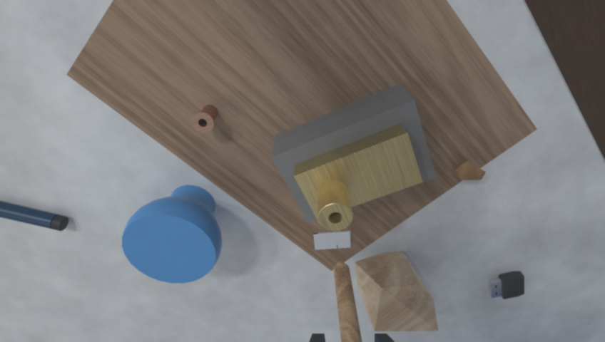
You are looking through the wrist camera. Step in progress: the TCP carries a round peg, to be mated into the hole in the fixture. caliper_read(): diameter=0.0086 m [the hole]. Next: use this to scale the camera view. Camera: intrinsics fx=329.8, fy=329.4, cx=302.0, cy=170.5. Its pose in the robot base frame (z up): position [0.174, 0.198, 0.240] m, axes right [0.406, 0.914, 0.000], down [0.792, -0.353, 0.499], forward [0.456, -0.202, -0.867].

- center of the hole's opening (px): (335, 217)
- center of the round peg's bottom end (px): (340, 262)
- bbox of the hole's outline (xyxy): [328, 212, 342, 223]
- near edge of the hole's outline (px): (334, 212)
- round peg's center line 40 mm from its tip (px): (349, 326)
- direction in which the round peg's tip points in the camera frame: [0.01, -0.43, 0.90]
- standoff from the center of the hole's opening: 32.2 mm
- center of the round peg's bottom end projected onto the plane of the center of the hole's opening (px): (335, 224)
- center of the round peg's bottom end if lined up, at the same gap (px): (340, 255)
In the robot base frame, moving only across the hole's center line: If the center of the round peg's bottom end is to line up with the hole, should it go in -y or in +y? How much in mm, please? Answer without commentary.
+y, 1.9 mm
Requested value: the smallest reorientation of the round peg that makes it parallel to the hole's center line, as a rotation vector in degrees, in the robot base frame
[1, 4, 0]
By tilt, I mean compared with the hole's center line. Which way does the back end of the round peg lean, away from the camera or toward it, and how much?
Toward the camera, 5 degrees.
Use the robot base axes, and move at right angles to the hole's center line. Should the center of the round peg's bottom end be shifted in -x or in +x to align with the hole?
-x
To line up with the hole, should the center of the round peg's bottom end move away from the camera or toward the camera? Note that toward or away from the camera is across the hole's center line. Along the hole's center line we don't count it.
toward
